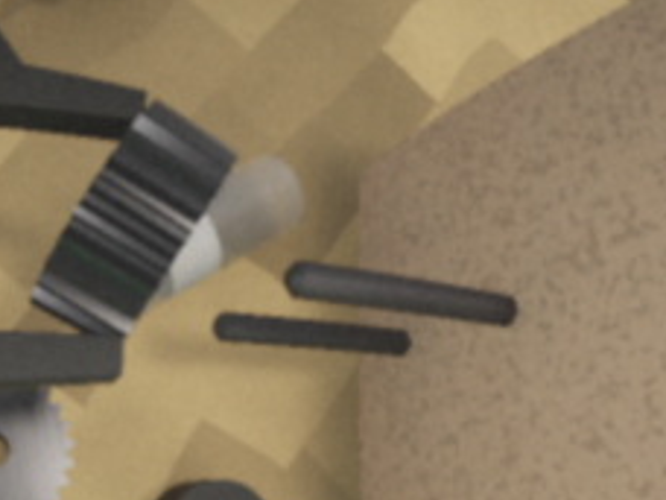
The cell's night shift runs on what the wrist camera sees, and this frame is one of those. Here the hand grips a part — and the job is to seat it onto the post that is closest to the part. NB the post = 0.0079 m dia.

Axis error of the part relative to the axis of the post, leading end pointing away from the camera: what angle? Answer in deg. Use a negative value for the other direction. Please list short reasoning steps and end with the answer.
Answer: If it were straight, the part would be seen about 77° from end-on
It's seen about 86° from end-on
Its tail end leans 86 - 77 = 9° further from the camera, so its leading end points nearer to the camera
Answer: -9
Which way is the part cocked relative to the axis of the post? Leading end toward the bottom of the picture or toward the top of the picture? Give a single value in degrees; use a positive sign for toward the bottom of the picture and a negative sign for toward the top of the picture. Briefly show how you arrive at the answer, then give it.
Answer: Leading end at (172,249)
10 mm back along its center line: (127,222)
If it were straight, that would be at (119,244)
The difference has a component of 23.5 px toward the top of the picture
At about 5.61 px/mm, that's 23.5 / 5.61 = 4.2 mm
Its tail end leans asin(4.2 / 10) = 25° that way, so its leading end points toward the bottom of the picture
Answer: 25
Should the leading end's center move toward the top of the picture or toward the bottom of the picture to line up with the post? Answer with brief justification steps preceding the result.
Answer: Leading end at (172,249), post at (287,278)
Gap along the axis ≈ 23.2 mm
Pushed straight on, it lands at (287,263)
Its miss has a component of 14.2 px toward the top of the picture
Scale that way ≈ 5.13 px/mm
Offset = 14.2 / 5.13 = 2.8 mm
Answer: Down
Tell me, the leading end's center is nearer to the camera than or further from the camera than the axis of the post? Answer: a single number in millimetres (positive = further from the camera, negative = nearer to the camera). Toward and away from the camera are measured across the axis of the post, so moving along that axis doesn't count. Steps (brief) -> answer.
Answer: Leading end at (172,249), post at (287,278)
Gap along the axis ≈ 23.2 mm
Pushed straight on, it lands at (287,263)
Its miss has a component of 2.6 px further from the camera
Scale that way ≈ 1.97 px/mm
Offset = 2.6 / 1.97 = 1.3 mm
Answer: 1.3
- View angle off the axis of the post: 67°
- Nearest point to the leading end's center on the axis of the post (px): (172,265)
